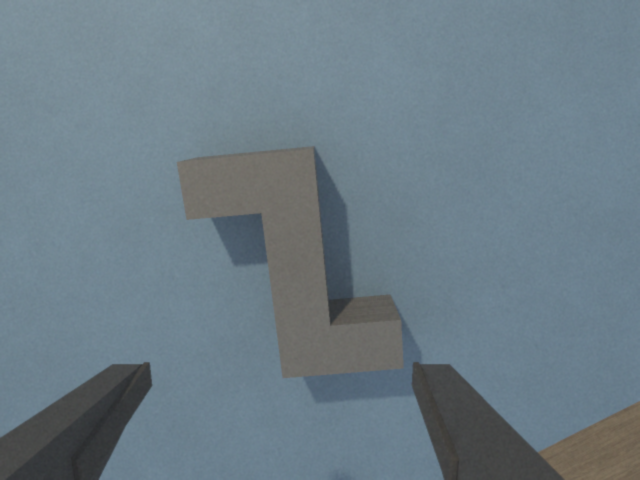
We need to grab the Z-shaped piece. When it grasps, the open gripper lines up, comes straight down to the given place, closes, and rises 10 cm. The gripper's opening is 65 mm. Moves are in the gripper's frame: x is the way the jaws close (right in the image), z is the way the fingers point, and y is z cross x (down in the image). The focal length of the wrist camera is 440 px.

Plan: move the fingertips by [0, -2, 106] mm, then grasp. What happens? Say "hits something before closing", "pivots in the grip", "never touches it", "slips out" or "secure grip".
secure grip
